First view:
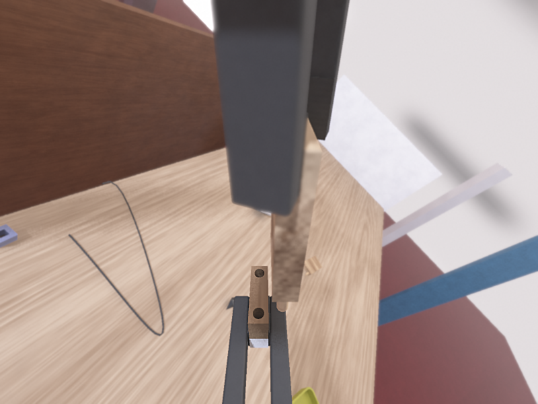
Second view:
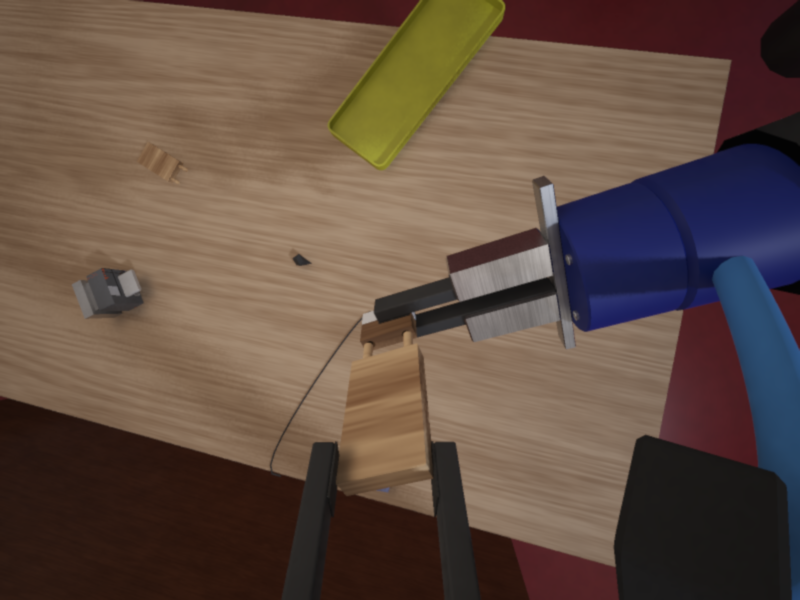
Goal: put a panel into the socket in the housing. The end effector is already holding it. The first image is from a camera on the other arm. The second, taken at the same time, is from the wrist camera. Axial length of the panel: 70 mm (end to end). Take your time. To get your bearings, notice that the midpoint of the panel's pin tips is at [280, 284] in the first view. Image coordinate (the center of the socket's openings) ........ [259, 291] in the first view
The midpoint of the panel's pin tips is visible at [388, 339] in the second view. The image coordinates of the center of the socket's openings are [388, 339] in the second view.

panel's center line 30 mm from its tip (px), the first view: [284, 233]
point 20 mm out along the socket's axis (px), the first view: [258, 264]
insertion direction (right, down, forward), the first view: [0.00, 0.80, 0.60]
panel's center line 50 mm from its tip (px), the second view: [385, 429]
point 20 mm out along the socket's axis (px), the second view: [387, 366]
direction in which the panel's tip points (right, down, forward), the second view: [0.00, -0.56, 0.83]
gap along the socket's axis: 12 mm
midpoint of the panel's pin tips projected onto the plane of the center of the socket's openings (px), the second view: [388, 324]
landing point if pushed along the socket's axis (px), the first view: [279, 299]
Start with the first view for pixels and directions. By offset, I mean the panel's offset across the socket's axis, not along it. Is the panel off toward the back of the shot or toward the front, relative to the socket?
Toward the front
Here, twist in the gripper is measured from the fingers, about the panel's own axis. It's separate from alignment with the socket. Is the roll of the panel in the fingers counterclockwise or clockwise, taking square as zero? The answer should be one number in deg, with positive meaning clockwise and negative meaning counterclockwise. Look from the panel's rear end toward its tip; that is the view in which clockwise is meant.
-21
